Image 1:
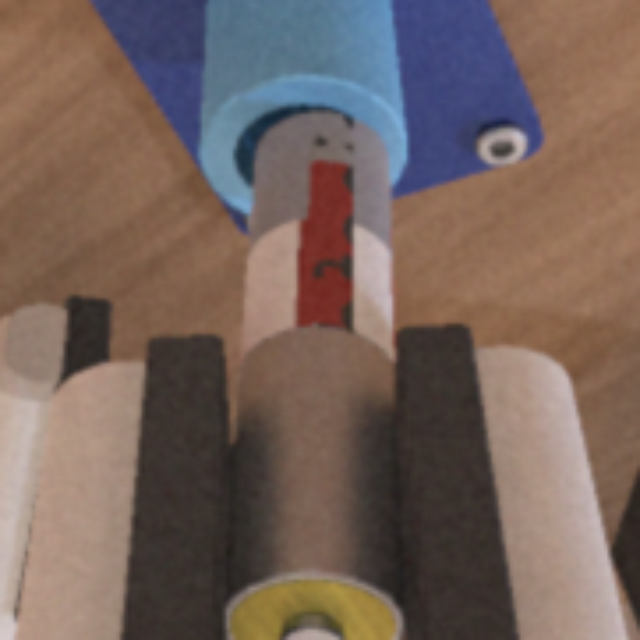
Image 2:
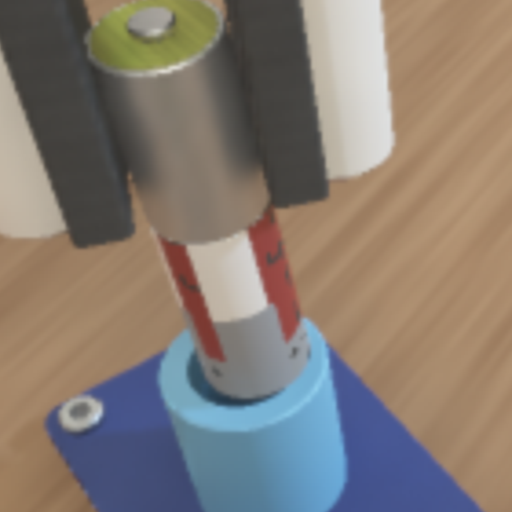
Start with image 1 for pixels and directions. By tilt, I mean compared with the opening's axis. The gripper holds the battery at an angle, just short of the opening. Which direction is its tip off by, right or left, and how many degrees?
Right, 2.8 degrees
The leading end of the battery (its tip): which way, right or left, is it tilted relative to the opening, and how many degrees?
Right, 2.8°
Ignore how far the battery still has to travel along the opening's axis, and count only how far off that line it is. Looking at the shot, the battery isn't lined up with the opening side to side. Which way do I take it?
Left
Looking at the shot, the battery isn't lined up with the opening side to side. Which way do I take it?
Left
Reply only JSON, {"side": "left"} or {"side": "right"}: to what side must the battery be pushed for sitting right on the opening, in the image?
{"side": "left"}
